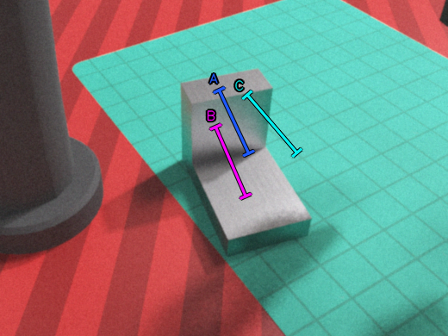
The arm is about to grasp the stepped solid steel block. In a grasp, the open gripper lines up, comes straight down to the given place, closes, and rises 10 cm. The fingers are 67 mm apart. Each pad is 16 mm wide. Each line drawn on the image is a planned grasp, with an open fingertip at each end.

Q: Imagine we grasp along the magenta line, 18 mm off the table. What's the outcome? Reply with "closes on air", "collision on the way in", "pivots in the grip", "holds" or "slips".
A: holds
